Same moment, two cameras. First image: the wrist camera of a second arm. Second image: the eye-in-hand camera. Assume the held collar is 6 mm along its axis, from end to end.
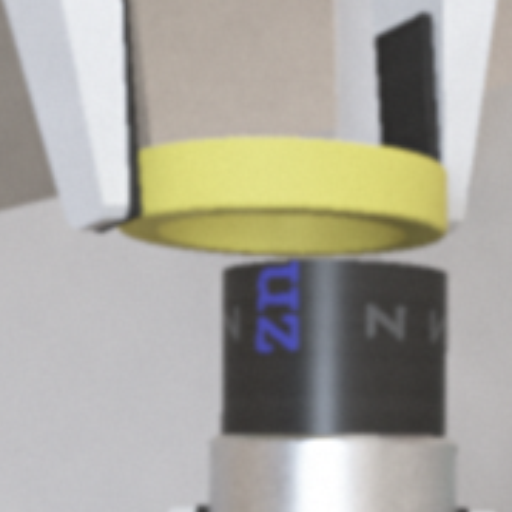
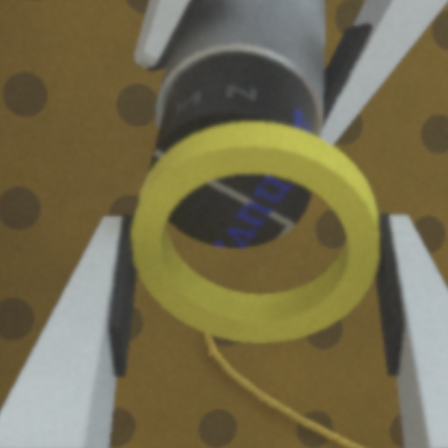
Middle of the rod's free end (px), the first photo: (335, 274)
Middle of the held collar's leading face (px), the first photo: (282, 234)
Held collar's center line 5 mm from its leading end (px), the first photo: (283, 180)
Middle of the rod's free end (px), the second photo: (230, 183)
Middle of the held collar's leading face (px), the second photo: (257, 224)
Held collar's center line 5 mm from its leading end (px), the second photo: (254, 248)
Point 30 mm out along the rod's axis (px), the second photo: (210, 338)
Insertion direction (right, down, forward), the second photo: [0.06, -0.65, 0.76]
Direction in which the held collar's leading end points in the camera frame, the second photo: [0.06, -0.65, 0.76]
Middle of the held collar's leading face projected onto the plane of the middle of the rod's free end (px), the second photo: (258, 207)
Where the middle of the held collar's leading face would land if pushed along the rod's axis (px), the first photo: (282, 275)
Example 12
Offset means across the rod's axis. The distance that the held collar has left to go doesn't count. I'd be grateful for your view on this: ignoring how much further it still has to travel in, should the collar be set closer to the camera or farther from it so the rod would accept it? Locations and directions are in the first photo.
closer
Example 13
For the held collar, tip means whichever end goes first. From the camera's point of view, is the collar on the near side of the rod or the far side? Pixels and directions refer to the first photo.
The far side.
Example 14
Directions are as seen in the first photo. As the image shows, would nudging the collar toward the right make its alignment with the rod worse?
No
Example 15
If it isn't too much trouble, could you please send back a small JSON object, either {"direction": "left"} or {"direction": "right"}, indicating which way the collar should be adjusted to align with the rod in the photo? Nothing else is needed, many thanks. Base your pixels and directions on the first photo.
{"direction": "right"}
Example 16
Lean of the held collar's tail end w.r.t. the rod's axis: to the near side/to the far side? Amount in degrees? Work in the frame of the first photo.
0°
